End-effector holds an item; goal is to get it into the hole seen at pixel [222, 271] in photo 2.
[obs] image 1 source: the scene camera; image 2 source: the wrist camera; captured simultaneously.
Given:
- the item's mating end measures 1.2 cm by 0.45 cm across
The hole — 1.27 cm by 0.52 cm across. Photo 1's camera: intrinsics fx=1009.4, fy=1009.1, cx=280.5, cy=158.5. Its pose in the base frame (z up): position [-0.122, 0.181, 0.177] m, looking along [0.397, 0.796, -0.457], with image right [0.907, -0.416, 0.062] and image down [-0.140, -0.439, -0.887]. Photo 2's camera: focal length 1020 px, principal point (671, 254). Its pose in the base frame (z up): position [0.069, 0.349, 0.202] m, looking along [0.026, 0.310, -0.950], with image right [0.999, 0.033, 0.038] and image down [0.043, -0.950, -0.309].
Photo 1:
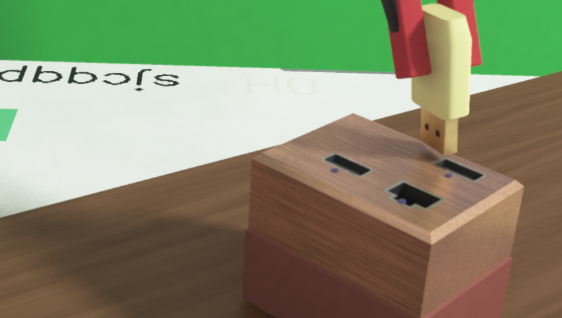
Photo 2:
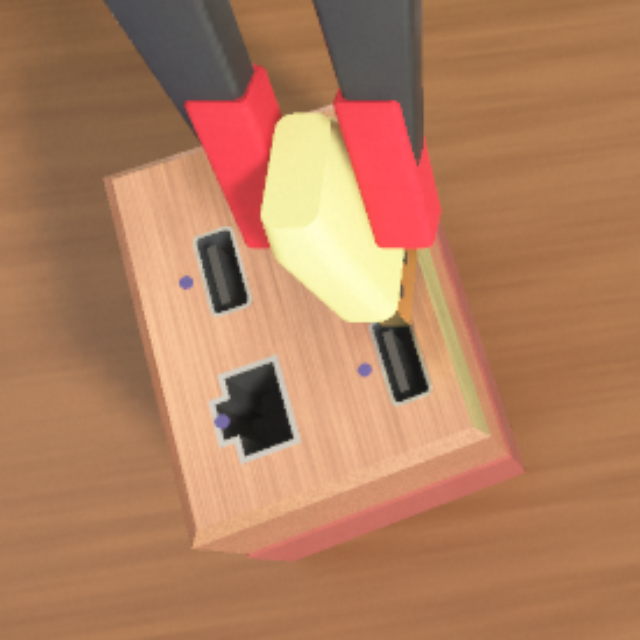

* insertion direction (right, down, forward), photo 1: [-0.06, 0.89, 0.46]
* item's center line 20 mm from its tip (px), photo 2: (354, 236)
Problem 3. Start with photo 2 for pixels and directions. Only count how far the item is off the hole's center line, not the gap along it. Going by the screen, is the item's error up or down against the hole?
The error is down on the screen.
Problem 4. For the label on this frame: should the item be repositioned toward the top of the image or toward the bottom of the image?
Top
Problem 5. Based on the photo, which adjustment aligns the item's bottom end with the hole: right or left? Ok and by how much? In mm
left, 28 mm
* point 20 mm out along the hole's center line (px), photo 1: (354, 98)
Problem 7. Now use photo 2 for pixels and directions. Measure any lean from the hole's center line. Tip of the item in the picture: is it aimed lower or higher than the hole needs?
lower
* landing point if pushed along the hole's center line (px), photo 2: (403, 292)
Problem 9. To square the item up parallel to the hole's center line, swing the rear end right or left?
right
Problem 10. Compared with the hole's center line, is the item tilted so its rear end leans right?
no
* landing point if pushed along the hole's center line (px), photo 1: (437, 154)
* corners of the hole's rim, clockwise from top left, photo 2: (195, 239), (229, 228), (249, 302), (215, 314)
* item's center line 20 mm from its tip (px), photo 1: (440, 80)
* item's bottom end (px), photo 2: (399, 287)
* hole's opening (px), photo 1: (347, 164)
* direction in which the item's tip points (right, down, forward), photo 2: [0.05, 0.37, 0.93]
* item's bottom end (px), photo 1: (438, 146)
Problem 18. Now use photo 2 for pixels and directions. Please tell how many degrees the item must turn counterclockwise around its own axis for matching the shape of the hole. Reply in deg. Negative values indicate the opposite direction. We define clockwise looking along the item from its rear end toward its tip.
21
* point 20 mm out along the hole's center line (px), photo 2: (165, 227)
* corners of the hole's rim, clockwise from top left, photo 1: (323, 159), (335, 154), (371, 170), (359, 176)
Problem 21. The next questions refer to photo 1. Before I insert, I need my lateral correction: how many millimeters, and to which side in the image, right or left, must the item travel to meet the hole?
24 mm, left
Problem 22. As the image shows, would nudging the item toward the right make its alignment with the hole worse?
Yes
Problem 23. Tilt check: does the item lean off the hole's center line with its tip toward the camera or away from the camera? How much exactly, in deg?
0°
